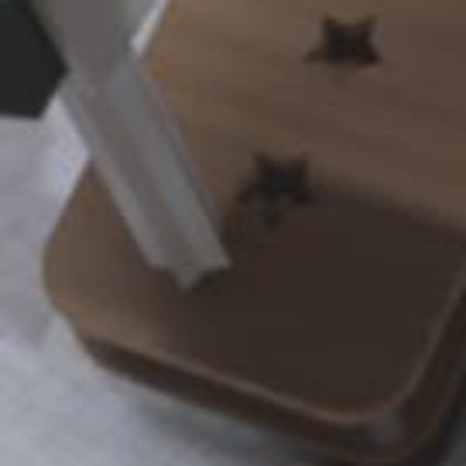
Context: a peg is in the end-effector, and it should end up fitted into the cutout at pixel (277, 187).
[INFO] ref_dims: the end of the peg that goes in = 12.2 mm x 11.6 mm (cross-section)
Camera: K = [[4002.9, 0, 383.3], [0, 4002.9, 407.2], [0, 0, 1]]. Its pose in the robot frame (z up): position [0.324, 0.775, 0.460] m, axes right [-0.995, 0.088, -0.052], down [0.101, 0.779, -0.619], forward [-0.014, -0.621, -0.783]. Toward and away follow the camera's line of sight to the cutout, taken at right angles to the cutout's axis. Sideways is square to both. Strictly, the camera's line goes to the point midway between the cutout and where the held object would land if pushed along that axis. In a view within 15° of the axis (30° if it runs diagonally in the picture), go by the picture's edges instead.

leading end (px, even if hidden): (194, 255)
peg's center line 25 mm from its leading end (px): (142, 158)
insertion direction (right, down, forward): [0.19, 0.36, 0.91]
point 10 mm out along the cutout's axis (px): (262, 157)
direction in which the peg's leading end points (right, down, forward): [0.25, 0.50, 0.83]
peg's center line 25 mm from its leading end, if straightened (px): (152, 182)
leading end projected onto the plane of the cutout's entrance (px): (197, 260)
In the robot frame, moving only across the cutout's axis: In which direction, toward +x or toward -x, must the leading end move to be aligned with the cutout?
-x
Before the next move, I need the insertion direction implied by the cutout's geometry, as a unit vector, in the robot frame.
[-0.16, -0.27, -0.95]
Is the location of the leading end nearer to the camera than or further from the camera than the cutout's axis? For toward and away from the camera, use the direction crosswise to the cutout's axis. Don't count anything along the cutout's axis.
nearer
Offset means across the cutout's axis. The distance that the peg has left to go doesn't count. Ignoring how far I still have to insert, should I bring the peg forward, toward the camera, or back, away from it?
I should bring it back.
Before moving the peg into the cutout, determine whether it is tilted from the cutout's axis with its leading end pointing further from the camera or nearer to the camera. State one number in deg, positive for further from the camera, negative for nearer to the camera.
-9.9
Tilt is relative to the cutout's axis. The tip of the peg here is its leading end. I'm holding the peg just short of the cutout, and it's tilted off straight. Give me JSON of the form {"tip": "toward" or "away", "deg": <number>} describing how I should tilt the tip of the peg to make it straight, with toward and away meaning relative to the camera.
{"tip": "away", "deg": 9.9}
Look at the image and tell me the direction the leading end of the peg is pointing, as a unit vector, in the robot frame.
[-0.21, -0.10, -0.97]
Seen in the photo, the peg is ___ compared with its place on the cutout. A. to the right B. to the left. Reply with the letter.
B
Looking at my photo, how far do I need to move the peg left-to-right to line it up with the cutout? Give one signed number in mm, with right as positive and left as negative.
+15.2 mm
